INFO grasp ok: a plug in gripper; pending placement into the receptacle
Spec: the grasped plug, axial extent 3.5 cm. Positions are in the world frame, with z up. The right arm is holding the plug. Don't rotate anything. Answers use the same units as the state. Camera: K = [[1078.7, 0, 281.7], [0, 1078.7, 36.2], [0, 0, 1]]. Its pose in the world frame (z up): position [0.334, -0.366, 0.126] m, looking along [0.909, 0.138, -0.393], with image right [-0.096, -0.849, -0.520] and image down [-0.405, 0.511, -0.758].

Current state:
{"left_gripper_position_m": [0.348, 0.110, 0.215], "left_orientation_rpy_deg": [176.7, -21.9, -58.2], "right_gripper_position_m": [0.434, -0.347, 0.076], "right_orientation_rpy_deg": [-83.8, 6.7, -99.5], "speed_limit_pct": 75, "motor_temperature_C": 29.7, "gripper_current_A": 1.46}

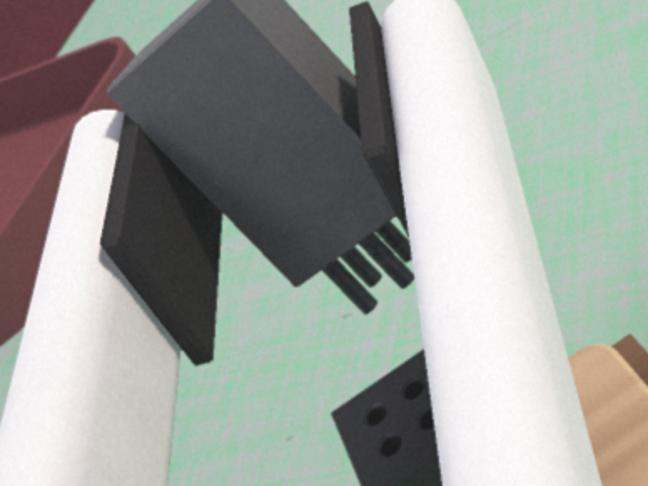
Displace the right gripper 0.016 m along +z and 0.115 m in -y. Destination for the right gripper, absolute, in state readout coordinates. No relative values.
[0.434, -0.462, 0.092]

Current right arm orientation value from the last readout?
[-83.8, 6.7, -99.5]

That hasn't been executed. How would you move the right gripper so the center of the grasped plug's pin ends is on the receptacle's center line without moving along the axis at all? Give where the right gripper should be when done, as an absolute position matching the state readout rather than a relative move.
[0.433, -0.340, 0.076]
